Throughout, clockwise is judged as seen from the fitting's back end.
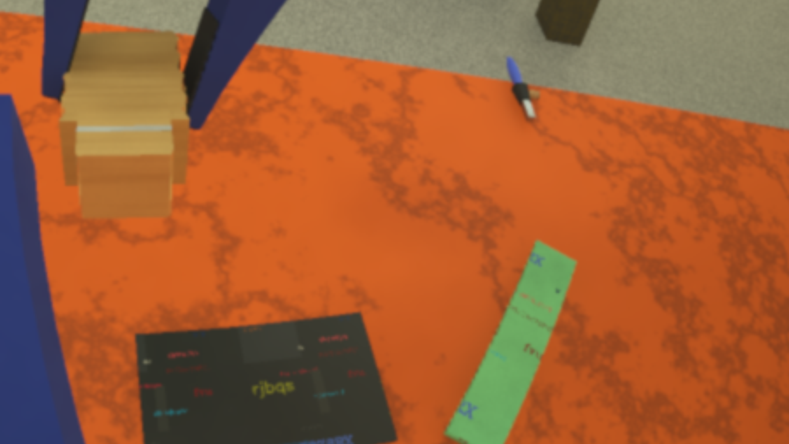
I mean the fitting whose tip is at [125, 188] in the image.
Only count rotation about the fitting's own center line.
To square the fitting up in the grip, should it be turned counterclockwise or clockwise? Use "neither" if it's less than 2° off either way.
Counterclockwise
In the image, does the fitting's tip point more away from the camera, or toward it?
Toward
